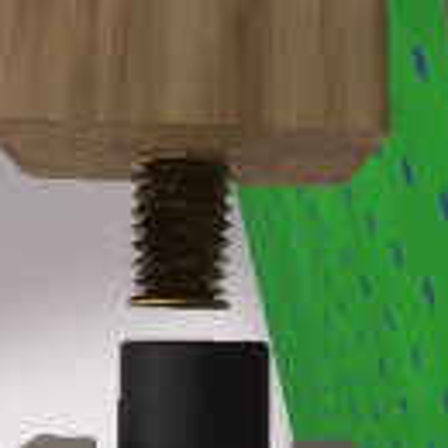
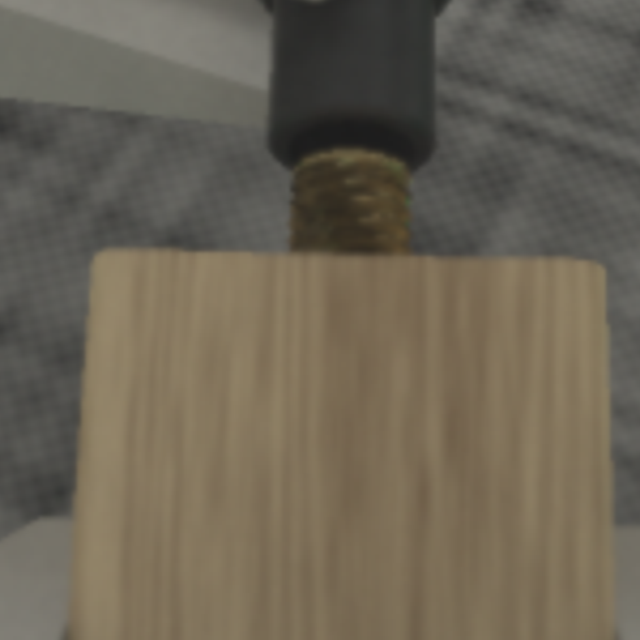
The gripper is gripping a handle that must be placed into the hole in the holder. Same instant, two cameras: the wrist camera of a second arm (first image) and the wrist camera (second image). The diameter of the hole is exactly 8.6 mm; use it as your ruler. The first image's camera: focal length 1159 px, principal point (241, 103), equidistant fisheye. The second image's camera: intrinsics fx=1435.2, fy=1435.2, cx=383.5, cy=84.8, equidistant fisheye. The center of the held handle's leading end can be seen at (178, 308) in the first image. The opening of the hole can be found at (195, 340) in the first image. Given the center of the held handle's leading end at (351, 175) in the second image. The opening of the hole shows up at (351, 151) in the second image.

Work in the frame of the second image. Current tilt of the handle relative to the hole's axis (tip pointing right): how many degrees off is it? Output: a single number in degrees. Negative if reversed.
0

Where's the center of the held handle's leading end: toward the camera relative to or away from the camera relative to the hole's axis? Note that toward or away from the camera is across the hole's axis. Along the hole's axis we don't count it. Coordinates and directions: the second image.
Toward

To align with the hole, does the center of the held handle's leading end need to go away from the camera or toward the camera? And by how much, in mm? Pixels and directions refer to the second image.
1.3 mm away

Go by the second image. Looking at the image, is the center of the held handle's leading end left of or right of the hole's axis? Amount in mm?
0.0 mm
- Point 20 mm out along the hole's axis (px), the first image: (200, 80)
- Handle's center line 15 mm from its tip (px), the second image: (346, 397)
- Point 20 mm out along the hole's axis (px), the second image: (347, 442)
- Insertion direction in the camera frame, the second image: [0.00, -0.87, 0.50]
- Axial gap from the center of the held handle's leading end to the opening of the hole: 2.4 mm
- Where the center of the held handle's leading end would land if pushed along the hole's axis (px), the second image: (351, 142)
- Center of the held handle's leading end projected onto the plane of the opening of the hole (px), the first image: (178, 340)
